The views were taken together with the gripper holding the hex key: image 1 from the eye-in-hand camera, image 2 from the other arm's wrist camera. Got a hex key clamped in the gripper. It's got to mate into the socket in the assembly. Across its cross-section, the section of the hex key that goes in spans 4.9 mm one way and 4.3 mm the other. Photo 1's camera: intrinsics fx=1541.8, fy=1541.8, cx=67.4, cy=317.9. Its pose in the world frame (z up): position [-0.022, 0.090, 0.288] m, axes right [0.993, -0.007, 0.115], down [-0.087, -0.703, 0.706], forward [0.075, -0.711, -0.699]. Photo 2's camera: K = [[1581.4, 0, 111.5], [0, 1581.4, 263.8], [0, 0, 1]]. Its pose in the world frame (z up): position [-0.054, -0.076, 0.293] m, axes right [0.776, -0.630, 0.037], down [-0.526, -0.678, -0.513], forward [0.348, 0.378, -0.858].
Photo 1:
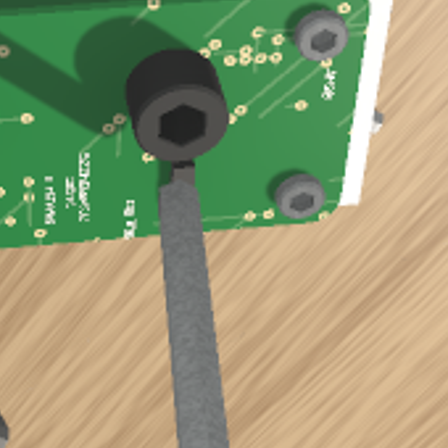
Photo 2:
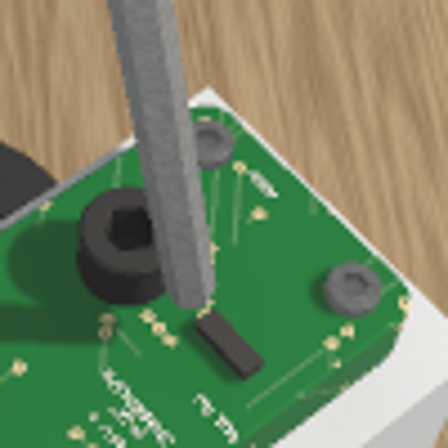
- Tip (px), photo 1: (177, 196)
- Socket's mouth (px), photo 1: (181, 126)
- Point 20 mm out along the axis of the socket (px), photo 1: (215, 251)
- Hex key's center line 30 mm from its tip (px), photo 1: (195, 366)
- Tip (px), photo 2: (191, 291)
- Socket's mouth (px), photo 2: (130, 227)
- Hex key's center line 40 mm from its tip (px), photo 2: (143, 20)
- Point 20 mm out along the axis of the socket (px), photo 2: (140, 109)
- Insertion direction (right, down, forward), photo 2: [-0.04, 0.51, 0.86]
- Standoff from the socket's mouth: 0.05 cm
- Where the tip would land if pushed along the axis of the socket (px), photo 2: (191, 293)
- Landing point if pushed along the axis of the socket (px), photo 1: (176, 193)
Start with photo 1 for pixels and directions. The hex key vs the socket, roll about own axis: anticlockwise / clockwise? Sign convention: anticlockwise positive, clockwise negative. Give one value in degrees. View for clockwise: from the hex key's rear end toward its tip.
-4
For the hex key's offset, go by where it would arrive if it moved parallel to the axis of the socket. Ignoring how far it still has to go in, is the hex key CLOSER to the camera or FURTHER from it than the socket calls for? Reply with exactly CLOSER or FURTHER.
FURTHER
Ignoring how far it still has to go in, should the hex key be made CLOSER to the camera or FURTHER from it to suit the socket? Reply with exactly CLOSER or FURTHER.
CLOSER
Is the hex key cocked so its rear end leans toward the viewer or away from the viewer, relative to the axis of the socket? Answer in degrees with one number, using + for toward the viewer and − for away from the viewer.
+9
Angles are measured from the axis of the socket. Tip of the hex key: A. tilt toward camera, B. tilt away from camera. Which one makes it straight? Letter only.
A
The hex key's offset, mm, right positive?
-2.4 mm
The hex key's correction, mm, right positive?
2.4 mm
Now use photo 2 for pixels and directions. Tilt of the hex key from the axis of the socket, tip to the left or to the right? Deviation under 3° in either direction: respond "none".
Right
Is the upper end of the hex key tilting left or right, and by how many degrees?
Left, 10 degrees
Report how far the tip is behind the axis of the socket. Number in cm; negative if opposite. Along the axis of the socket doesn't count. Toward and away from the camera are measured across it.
-0.68
